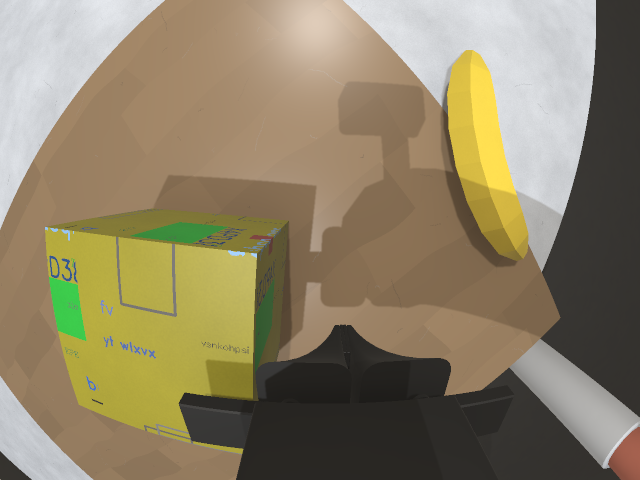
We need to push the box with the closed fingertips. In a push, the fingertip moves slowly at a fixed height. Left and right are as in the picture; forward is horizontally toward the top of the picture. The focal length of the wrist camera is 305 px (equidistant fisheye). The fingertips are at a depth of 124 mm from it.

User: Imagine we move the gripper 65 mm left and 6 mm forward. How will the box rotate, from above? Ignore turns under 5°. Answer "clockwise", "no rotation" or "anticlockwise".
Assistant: no rotation

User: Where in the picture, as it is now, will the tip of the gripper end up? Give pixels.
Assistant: (194, 320)

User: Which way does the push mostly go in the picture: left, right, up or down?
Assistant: left

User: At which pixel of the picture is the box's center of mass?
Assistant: (184, 308)

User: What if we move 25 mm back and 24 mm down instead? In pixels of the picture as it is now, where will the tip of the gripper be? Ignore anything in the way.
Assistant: (337, 358)

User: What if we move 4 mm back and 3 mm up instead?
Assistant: (341, 349)

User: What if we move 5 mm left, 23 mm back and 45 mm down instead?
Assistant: (327, 338)
